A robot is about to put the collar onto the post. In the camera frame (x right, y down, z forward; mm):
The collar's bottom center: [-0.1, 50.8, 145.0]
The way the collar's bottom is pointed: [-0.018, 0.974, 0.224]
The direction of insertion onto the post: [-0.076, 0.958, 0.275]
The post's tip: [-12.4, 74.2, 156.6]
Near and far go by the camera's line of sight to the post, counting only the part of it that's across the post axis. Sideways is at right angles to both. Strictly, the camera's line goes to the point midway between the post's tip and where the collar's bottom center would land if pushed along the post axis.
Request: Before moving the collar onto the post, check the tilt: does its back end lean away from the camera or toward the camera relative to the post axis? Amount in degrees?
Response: away, 3°
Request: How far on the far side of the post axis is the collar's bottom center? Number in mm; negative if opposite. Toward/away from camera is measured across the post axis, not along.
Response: -4.5
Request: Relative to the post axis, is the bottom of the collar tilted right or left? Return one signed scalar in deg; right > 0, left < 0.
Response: 3
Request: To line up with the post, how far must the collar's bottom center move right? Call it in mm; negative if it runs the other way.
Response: -10.4
